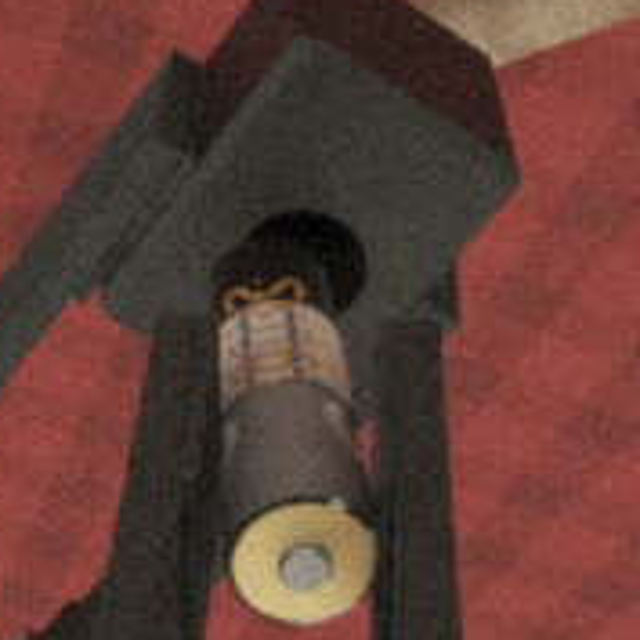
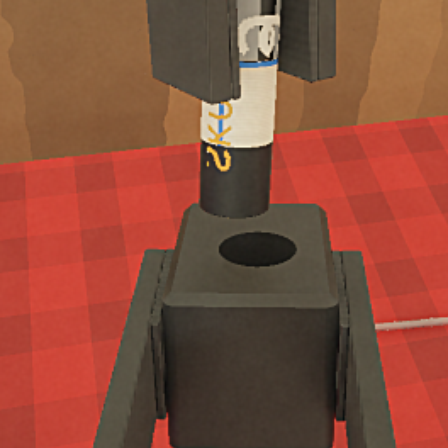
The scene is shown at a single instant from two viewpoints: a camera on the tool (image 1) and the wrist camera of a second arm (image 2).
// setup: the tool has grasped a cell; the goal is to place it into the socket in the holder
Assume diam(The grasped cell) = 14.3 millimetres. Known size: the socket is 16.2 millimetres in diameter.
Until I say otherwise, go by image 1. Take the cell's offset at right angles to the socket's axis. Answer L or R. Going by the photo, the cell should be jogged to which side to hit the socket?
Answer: R

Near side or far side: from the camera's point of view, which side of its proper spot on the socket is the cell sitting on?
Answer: Near side

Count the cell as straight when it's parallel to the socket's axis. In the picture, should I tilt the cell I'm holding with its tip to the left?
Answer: No

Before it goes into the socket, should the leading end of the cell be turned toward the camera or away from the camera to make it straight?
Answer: toward

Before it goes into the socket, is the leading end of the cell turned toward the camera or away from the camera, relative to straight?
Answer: away
